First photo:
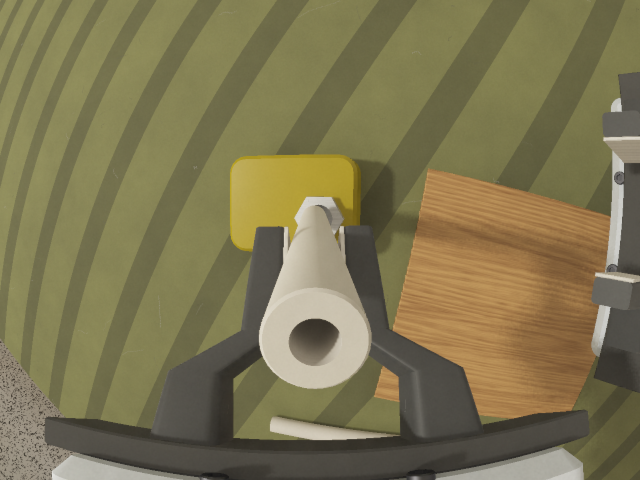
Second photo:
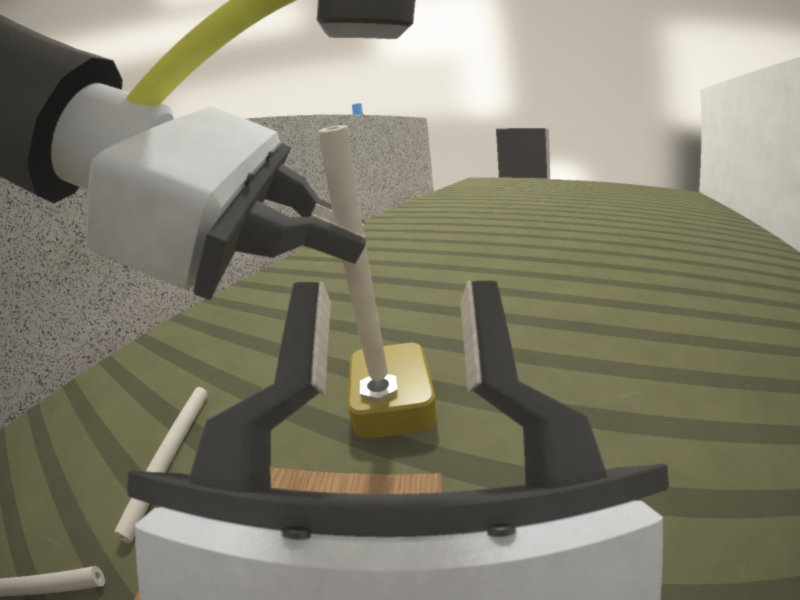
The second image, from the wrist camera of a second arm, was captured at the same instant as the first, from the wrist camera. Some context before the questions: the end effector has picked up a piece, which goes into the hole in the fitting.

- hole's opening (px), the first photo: (318, 218)
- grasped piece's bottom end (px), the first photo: (314, 217)
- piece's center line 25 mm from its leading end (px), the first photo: (314, 223)
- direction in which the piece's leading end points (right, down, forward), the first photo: [-0.03, -0.16, 0.99]
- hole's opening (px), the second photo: (378, 384)
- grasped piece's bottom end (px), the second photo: (378, 372)
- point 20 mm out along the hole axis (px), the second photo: (373, 356)
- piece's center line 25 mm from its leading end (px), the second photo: (371, 342)
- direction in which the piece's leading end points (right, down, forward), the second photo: [0.08, 0.79, 0.60]
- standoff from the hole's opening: 8 mm
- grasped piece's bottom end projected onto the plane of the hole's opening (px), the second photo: (380, 384)
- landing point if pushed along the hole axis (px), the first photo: (317, 216)
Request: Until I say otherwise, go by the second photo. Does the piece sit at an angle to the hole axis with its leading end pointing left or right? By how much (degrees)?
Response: right, 1°
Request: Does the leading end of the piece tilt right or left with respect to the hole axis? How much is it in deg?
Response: right, 1°
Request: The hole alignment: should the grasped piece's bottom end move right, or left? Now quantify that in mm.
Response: left, 1 mm
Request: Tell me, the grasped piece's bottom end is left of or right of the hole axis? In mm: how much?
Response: right, 1 mm
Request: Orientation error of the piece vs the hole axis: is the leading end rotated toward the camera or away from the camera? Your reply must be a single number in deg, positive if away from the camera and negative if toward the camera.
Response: 13
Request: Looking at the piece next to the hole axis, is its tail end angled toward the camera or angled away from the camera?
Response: toward
